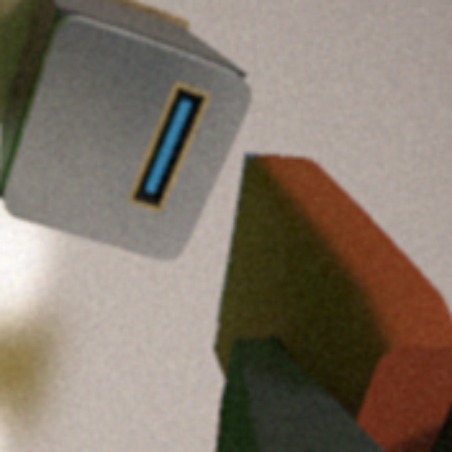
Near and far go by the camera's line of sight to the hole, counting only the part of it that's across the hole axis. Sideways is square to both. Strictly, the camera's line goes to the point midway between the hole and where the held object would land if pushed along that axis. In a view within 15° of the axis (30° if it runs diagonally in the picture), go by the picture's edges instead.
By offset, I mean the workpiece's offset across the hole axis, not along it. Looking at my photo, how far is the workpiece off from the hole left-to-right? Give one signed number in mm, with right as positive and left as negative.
+3.6 mm
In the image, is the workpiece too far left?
No
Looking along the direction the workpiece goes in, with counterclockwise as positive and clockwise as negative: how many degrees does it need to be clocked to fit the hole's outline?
-16°
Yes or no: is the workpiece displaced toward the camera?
Yes
